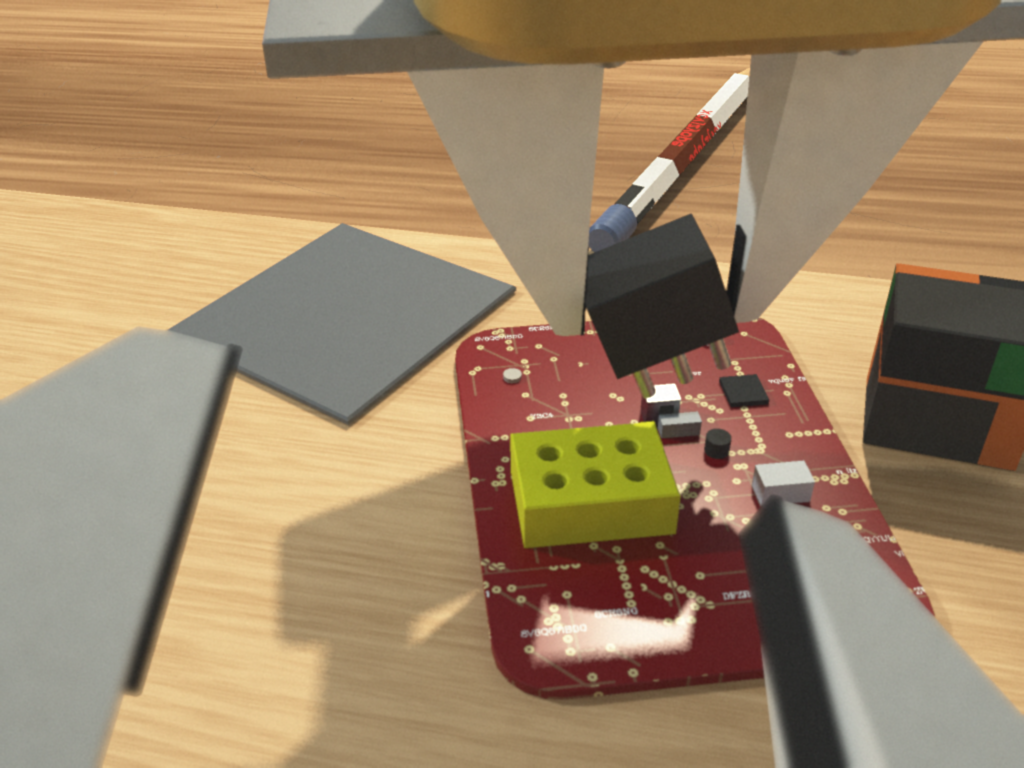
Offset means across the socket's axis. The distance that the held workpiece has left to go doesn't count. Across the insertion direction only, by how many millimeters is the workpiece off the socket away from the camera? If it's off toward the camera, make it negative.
+20.3 mm
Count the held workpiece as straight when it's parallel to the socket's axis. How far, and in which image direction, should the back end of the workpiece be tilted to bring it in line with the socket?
21° to the right
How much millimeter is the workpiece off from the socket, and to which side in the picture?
16.0 mm to the right
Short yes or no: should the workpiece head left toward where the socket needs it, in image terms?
Yes
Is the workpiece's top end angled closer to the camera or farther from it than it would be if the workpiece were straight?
It's angled closer to the camera.
